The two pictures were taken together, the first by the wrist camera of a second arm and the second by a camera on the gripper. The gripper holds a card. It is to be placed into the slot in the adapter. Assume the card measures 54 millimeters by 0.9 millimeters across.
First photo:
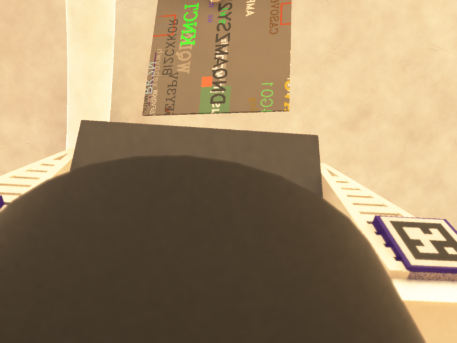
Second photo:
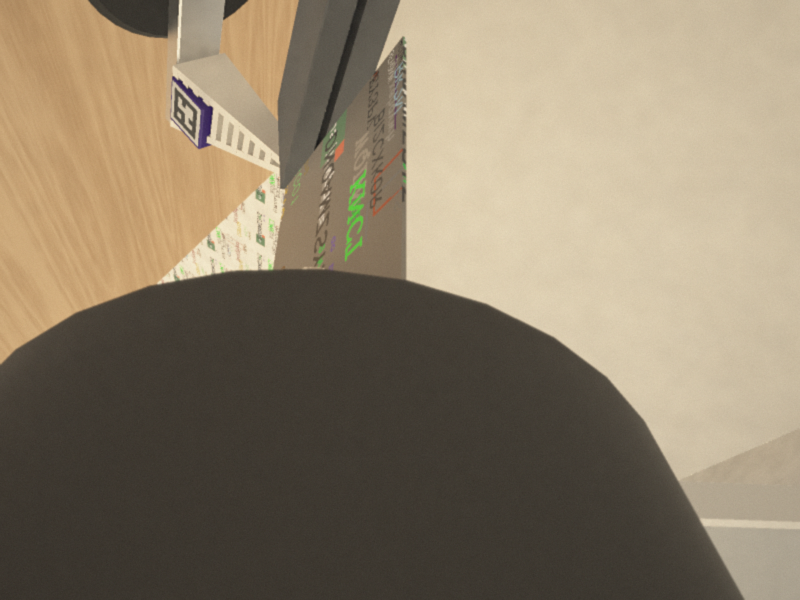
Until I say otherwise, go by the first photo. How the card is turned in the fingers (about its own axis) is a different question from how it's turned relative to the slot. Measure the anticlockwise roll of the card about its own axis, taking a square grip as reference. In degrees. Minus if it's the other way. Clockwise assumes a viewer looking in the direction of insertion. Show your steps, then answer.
Across its tip, its midline runs from x=145, y=115 to x=285, y=111
Square in the fingers, that would run from x=138, y=99 to x=277, y=126
So it's rolled about 30° clockwise
So: -30
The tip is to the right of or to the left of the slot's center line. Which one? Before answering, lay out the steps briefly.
Tip at x=212, y=113, slot at x=192, y=136
Gap along the axis ≈ 9.8 mm
Pushed straight in, it lands at x=210, y=138
Its miss has a component of 18.3 px to the right
Scale that way ≈ 2.91 px/mm
Offset = 18.3 / 2.91 = 6.3 mm
So: Right
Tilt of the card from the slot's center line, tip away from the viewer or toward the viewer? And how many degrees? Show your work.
Tip at x=212, y=113
30 mm back along its center line: x=218, y=40
If it were straight, that would be at x=215, y=47
The difference has a component of 7.9 px toward the viewer
At about 1.9 px/mm, that's 7.9 / 1.9 = 4.2 mm
Its back end leans asin(4.2 / 30) = 8° that way, so its tip points away from the viewer
So: 8 degrees away
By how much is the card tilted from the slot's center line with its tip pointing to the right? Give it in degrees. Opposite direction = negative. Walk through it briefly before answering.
Tip at x=212, y=113
30 mm back along its center line: x=218, y=40
If it were straight, that would be at x=215, y=47
The difference has a component of 1.5 px to the right
At about 2.61 px/mm, that's 1.5 / 2.61 = 0.6 mm
Its back end leans asin(0.6 / 30) = 1° that way, so its tip points to the left
So: -1
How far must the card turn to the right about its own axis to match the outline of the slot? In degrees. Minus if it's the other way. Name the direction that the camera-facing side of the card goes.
16
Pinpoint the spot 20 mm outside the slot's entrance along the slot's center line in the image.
x=196, y=88
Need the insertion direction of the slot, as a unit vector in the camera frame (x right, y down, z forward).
[-0.04, 0.92, -0.38]
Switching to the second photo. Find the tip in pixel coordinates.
x=338, y=122
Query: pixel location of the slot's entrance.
x=340, y=73
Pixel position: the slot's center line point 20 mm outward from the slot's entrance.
x=347, y=131
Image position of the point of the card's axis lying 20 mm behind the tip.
x=332, y=183
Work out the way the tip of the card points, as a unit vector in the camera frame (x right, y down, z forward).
[0.01, -0.83, 0.56]
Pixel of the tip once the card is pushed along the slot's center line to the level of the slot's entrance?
x=335, y=95
